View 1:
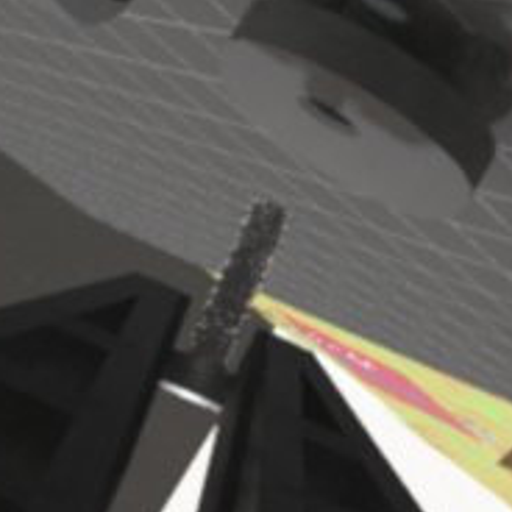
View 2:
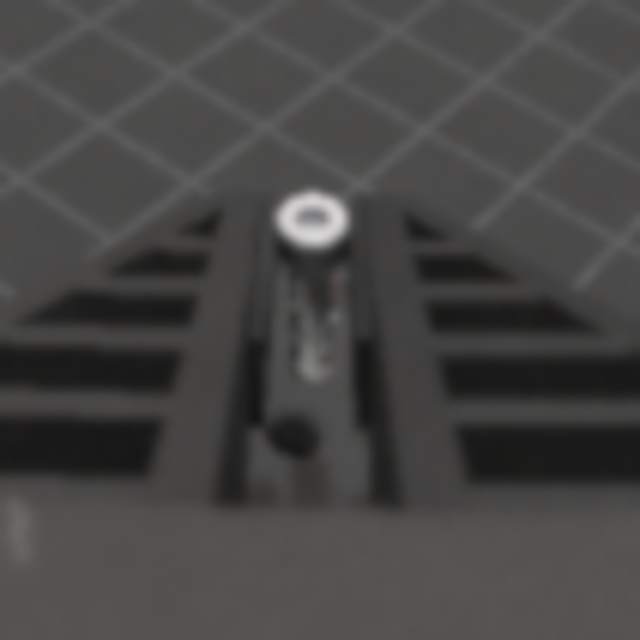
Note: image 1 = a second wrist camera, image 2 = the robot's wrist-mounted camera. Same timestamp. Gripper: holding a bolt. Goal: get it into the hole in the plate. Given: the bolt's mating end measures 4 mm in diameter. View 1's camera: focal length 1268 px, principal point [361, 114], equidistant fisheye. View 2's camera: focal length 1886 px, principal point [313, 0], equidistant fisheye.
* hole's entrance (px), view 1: [328, 116]
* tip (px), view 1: [272, 206]
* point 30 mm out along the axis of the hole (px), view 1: [149, 404]
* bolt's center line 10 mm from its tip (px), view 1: [226, 310]
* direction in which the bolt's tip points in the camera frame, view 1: [0.39, -0.88, 0.26]
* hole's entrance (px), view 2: [294, 432]
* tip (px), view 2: [310, 366]
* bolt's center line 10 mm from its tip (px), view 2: [311, 288]
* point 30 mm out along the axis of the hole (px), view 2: [346, 198]
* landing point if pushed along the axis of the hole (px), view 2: [294, 435]
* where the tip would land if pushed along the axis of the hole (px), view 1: [329, 116]
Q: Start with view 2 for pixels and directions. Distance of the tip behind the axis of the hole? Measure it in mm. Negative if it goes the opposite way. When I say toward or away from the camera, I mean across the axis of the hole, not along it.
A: -0.3
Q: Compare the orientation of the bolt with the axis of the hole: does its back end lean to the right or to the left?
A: left
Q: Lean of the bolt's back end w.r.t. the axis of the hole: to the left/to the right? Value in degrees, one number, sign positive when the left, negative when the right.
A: +8
